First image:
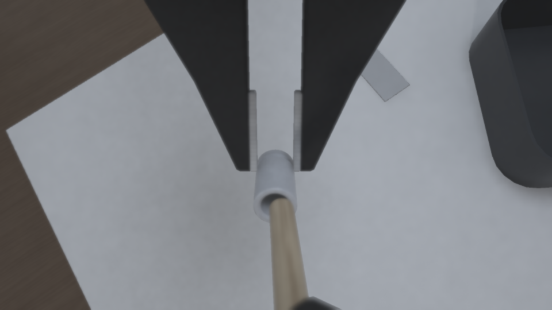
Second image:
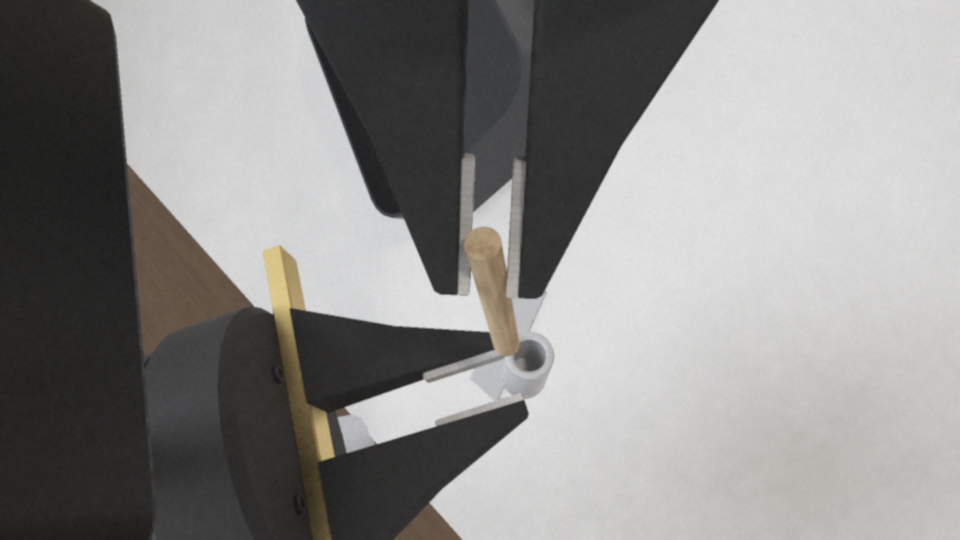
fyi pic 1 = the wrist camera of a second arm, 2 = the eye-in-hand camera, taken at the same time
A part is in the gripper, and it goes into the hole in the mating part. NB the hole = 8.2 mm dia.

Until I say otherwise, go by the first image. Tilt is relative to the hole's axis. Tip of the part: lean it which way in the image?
Right

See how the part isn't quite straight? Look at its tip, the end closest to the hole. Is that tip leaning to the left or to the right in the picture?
Left

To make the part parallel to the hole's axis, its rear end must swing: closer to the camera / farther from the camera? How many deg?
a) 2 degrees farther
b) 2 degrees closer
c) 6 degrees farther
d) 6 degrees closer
c

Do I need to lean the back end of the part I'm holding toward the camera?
No.

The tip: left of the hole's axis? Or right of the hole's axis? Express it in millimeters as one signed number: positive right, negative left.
+1.7

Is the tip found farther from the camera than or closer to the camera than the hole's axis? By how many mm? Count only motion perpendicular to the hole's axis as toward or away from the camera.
Closer, 5.9 mm

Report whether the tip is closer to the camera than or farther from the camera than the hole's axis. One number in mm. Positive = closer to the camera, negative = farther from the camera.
+5.9

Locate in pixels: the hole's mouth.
[275, 207]

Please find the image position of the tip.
[281, 209]

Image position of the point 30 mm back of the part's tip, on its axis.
[291, 298]

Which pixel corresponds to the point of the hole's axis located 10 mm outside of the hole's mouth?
[275, 230]

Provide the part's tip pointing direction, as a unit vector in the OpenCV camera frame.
[-0.04, -0.39, 0.92]

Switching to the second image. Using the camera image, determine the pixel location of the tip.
[506, 344]

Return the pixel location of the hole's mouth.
[529, 354]

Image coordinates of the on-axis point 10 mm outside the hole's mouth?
[533, 342]

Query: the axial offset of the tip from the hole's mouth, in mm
8.8 mm

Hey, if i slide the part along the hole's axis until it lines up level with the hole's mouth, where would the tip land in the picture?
[505, 354]

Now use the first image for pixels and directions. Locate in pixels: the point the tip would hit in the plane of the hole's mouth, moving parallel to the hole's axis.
[281, 189]

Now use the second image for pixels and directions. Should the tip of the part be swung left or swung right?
It should be swung left.

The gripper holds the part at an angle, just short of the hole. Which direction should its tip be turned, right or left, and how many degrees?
Left, 7 degrees
